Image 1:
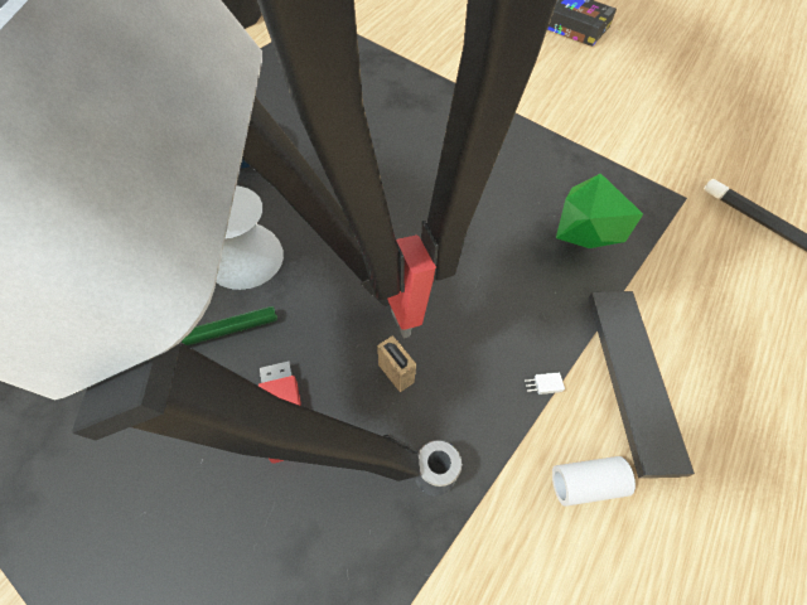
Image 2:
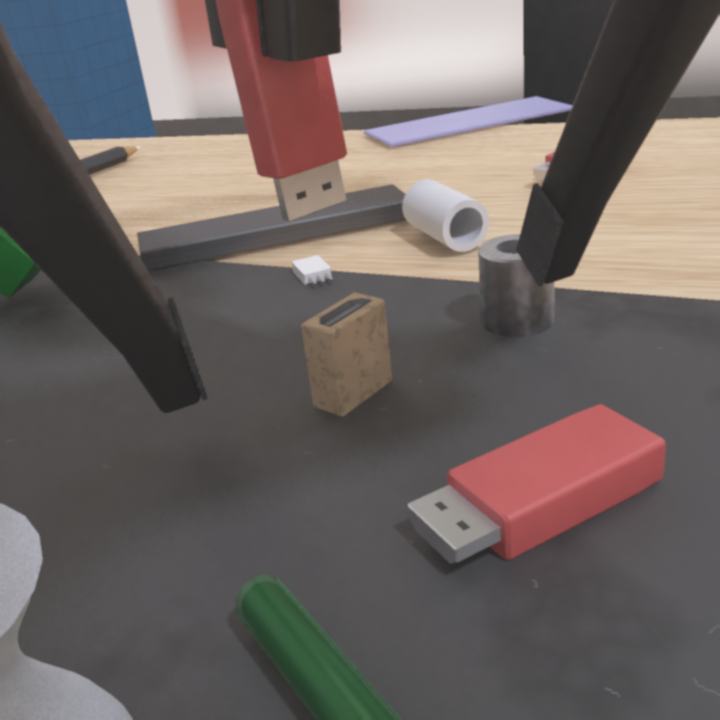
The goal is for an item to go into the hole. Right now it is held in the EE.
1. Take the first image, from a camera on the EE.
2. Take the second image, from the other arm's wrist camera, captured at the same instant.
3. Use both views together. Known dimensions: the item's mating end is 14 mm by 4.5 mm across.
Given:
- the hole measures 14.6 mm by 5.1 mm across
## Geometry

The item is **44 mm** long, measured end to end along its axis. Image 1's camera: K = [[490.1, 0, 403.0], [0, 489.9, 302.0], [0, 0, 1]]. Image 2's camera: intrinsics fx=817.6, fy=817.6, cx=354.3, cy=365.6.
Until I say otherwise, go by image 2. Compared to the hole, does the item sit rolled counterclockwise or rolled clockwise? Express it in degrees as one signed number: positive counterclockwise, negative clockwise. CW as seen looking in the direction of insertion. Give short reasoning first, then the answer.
Across its tip, its midline runs from (283, 220) to (340, 200)
Matched to the hole, that would run from (289, 221) to (334, 199)
So it's rolled about 15° clockwise
Final answer: -15
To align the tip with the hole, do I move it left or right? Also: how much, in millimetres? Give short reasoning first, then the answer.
Tip at (312, 210), hole at (343, 311)
Gap along the axis ≈ 22.6 mm
Pushed straight in, it lands at (326, 310)
Its miss has a component of 16.6 px left
Scale that way ≈ 4.62 px/mm
Offset = 16.6 / 4.62 = 3.6 mm
Final answer: right, 3.6 mm
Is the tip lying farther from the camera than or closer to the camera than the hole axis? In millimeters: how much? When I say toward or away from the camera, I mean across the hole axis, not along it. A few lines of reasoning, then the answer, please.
Image 2: tip at (312, 210), hole at (343, 311)
Image 1: tip at (402, 323), hole at (396, 354)
Let g be the gap along the axis, d the offset away from image 2's camera, and s the offset to the right in image 2
s ≈ -3.6 mm
In image 2 it looks 21.1 mm out along the axis: 0.91 g + 0.42 d = 21.1
In image 1 it looks 1.8 mm across the axis (right is positive): 0.99 d - 0.14 s = 1.8
Solving: g = 22.6 mm, d = 1.3 mm
Final answer: farther, 1.3 mm
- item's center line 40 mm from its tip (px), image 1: (414, 261)
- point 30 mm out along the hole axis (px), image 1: (398, 321)
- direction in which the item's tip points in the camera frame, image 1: [-0.11, 0.59, 0.80]
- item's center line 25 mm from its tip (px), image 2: (285, 83)
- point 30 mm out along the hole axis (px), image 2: (326, 174)
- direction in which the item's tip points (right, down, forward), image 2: [0.19, 0.89, 0.42]
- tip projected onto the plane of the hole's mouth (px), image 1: (400, 348)
